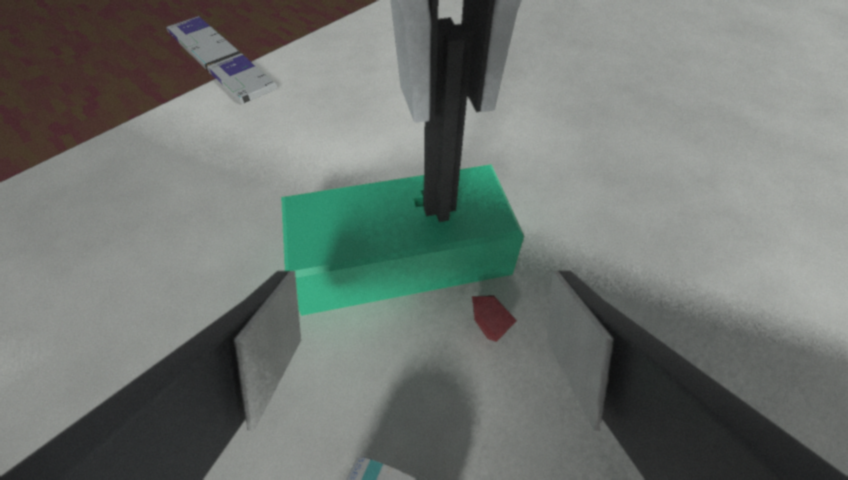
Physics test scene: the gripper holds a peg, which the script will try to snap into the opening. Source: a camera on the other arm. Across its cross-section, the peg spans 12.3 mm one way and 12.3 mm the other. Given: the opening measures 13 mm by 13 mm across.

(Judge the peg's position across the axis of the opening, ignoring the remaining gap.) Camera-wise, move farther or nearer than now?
Farther
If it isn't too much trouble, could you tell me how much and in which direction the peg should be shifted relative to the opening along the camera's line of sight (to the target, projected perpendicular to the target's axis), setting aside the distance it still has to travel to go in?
7.3 mm away from the camera
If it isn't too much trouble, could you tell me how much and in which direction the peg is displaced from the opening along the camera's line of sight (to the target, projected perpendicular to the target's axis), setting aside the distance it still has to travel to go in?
7.3 mm toward the camera
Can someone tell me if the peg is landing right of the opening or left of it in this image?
It's landing right of it.
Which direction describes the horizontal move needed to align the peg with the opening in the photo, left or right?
Left
